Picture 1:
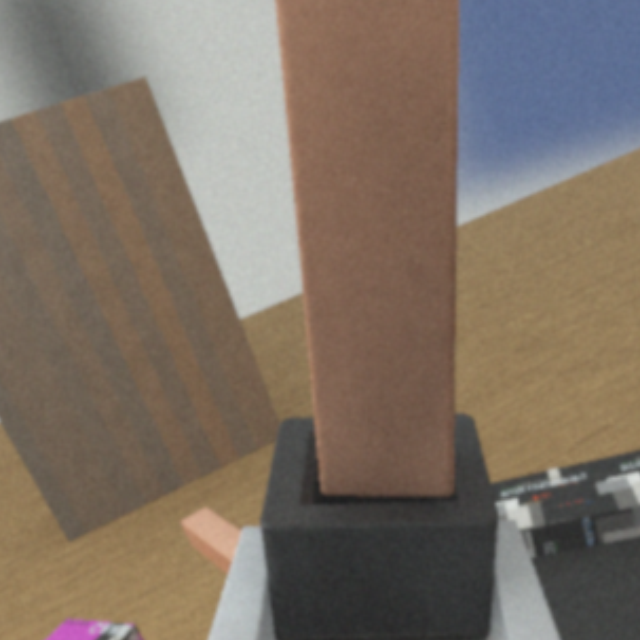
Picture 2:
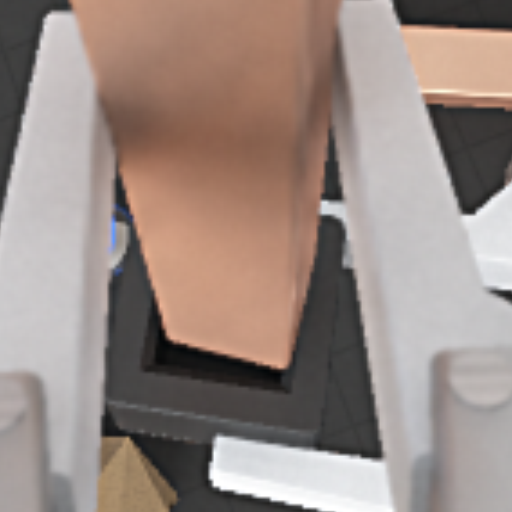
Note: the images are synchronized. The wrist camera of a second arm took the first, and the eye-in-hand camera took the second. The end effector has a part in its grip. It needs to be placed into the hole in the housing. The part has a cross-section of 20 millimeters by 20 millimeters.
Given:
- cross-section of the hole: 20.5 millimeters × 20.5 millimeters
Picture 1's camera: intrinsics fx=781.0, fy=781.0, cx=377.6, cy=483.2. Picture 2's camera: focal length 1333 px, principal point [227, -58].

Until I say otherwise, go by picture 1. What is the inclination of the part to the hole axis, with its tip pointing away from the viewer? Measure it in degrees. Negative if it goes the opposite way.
0
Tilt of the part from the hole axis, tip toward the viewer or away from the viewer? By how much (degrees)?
0 degrees
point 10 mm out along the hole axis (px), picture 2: [224, 289]
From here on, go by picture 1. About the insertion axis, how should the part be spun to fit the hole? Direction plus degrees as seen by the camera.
CCW 6°
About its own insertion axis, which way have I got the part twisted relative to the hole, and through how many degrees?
Clockwise, through 6 degrees.
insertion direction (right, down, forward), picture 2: [0.03, 0.50, 0.86]
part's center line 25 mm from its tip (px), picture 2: [238, 248]
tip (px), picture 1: [391, 460]
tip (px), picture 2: [241, 292]
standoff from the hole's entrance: 1.6 mm
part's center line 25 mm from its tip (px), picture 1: [385, 309]
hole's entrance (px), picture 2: [226, 306]
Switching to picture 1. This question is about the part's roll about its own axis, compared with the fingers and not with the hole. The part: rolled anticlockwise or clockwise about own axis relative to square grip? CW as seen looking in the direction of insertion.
clockwise
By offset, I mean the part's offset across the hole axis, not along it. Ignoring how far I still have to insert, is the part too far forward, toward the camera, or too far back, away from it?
It's too far forward.
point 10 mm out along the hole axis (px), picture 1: [376, 407]
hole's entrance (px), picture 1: [377, 463]
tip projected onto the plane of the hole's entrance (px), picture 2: [241, 295]
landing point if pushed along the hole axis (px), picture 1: [391, 469]
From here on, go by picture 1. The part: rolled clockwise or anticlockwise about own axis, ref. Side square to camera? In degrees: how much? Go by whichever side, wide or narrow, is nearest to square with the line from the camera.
clockwise, 5 degrees
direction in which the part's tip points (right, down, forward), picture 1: [0.04, 0.85, 0.53]
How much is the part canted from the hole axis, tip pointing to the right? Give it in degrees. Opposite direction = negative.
1
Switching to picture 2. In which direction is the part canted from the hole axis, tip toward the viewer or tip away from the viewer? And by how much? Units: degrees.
away, 1 degree
